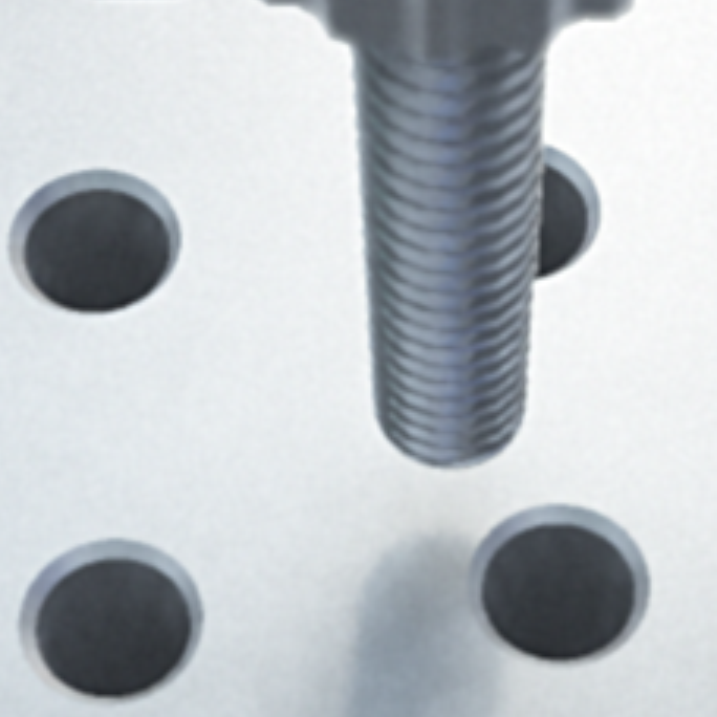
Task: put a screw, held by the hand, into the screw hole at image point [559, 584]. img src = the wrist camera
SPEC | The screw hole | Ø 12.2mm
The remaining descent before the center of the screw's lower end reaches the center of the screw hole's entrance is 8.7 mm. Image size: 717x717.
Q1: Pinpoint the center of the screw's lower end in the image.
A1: [449, 406]

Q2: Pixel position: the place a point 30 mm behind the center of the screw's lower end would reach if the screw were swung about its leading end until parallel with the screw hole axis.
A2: [441, 123]

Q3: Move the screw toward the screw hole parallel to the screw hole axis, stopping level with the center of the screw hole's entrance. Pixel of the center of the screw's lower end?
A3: [451, 469]

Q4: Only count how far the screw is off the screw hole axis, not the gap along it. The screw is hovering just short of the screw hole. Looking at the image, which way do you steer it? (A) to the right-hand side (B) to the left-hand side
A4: A

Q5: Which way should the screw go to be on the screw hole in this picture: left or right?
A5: right

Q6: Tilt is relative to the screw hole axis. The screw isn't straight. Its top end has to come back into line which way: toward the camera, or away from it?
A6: toward

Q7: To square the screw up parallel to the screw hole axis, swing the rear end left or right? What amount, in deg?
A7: left, 1°

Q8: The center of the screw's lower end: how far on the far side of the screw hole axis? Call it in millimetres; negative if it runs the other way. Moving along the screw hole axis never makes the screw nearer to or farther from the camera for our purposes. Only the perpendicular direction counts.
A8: +10.0

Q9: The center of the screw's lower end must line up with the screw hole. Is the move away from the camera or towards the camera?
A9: towards

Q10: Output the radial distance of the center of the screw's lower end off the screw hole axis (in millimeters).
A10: 13.2 mm
